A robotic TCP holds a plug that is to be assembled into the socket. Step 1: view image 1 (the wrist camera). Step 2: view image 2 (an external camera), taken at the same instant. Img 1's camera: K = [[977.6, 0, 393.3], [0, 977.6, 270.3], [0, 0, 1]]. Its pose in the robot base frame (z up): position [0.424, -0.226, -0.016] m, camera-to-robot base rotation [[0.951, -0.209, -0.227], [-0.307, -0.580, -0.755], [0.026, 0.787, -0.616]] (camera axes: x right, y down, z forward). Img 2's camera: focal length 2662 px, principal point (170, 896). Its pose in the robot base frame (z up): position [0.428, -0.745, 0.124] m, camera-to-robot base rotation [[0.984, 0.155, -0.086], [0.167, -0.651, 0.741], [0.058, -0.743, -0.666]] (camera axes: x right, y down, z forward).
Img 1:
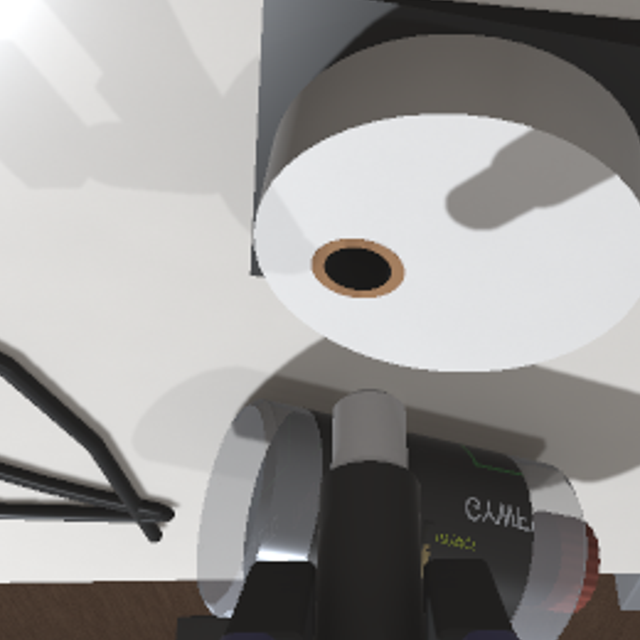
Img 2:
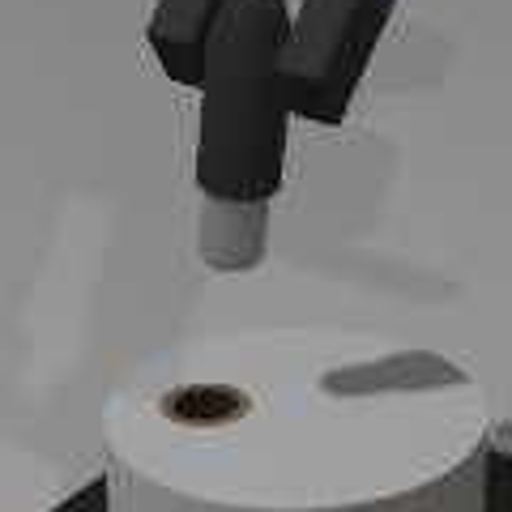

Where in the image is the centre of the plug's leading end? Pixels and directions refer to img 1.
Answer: (369, 402)

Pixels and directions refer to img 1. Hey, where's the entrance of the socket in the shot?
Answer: (357, 269)

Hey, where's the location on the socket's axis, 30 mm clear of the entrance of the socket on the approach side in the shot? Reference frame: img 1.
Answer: (335, 423)

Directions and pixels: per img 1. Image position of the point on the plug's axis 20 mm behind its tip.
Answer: (369, 525)

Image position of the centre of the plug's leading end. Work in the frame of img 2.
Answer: (230, 261)

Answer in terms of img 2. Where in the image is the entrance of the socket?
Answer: (205, 404)

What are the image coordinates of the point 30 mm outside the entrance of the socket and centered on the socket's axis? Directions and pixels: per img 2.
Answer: (200, 241)

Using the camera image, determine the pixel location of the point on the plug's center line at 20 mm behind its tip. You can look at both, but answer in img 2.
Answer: (241, 146)

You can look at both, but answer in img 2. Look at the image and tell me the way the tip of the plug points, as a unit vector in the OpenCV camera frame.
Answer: [-0.08, 0.78, 0.63]

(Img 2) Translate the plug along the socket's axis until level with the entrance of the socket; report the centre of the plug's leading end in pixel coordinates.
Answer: (233, 406)

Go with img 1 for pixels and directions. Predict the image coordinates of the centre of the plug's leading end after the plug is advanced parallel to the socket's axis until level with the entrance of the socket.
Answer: (385, 266)

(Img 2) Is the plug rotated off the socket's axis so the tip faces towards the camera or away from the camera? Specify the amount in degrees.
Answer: 0.8° away
